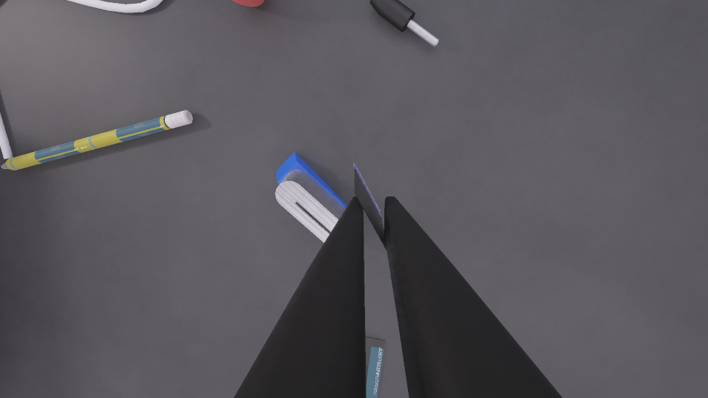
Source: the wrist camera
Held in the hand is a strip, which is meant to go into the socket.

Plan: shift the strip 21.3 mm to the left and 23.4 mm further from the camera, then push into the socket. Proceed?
No. Turn the strip 18° anticlockwise, as seen from its tail end. Then make that move, and push it straight in.
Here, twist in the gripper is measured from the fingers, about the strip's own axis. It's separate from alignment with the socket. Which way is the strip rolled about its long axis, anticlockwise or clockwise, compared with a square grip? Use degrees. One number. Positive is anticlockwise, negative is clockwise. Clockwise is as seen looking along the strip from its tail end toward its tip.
27
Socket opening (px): (315, 220)
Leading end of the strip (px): (367, 187)
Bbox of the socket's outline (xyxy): [295, 202, 335, 237]
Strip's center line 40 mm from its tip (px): (371, 219)
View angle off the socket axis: 22°
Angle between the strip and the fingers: 1°
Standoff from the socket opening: 9.4 mm
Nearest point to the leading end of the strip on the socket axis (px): (313, 227)
